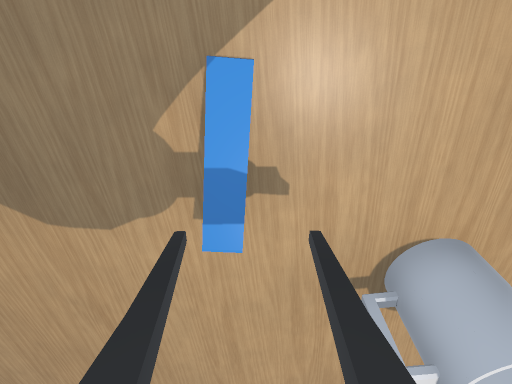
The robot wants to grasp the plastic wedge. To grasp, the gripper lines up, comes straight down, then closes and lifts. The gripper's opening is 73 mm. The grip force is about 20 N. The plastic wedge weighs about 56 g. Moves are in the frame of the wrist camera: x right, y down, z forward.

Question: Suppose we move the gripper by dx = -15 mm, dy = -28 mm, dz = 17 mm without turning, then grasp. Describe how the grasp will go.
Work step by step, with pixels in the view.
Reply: Open fingertips: (169, 187) and (281, 187)
Their height above the table: 20 mm
Way in: clear.
The fingers overlap it by 6 mm from their tips.
Width at the pads: 27 mm
Once gripped, the pads press on it head-on.
Weight: about 56 g
Center of mass: (226, 180), 1 mm horizontally from the middle of where it's gripped
The pads can hold that.
Answer: It's held firmly, and lifts cleanly.

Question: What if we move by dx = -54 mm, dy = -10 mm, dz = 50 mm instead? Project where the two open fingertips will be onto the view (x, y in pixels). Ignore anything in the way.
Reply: (130, 212) and (227, 212)
